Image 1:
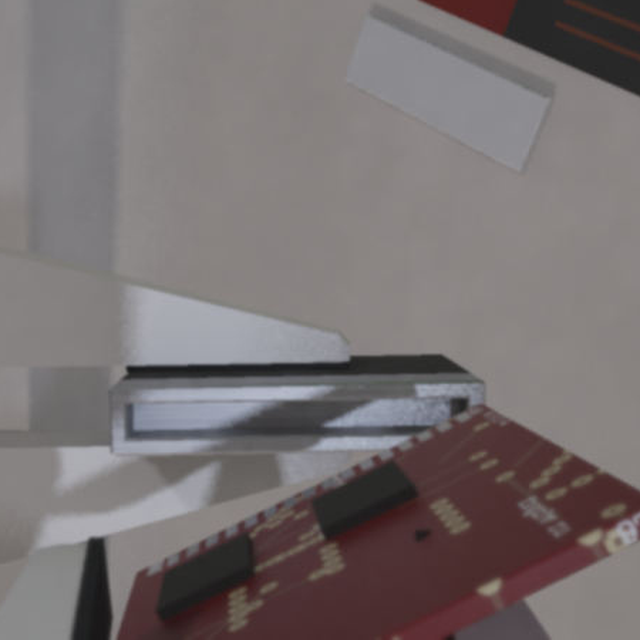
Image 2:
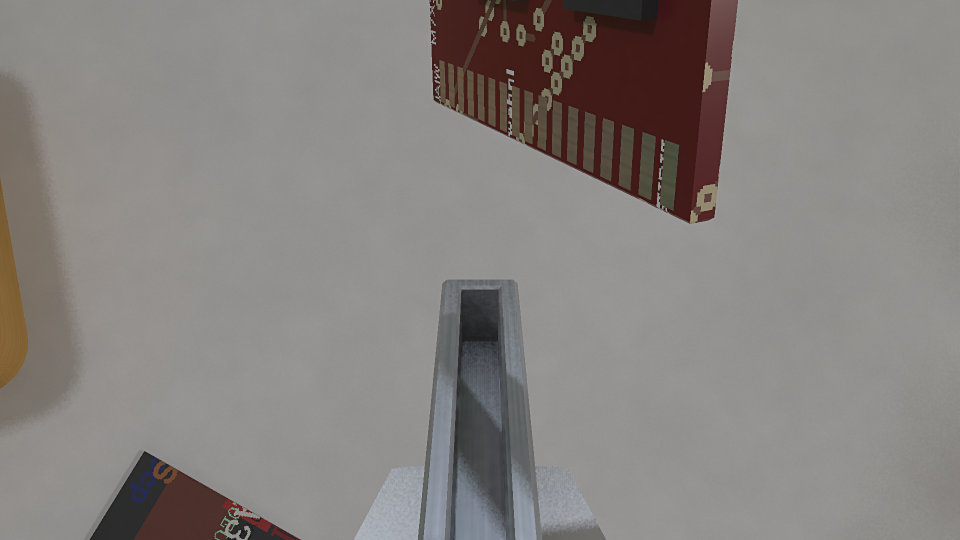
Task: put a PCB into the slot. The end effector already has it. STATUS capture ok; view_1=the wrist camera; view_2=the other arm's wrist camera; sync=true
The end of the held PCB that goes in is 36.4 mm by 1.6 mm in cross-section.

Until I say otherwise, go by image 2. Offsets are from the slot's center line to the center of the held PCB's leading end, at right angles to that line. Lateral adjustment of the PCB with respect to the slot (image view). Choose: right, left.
Left
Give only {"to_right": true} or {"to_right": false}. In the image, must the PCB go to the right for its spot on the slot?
{"to_right": false}
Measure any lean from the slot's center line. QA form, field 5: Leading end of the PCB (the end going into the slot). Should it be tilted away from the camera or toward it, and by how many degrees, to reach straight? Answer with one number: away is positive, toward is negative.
2°
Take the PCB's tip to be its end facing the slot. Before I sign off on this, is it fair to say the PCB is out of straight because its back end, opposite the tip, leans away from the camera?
Yes
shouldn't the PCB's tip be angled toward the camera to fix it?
no
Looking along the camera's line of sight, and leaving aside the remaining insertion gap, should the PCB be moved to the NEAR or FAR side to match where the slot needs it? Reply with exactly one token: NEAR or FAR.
NEAR
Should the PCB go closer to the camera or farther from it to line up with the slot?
Closer
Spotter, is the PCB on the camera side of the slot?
No
